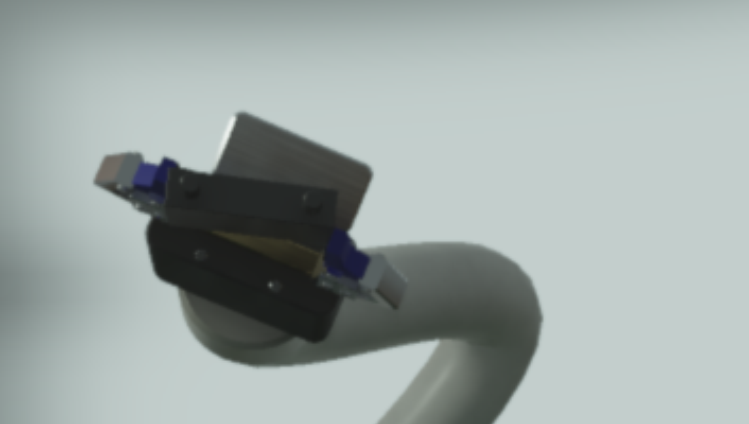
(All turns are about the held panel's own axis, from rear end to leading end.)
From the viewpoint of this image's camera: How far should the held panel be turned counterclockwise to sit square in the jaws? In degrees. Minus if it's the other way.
-16
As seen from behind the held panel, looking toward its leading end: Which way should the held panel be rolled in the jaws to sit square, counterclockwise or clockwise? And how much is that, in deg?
counterclockwise, 16°
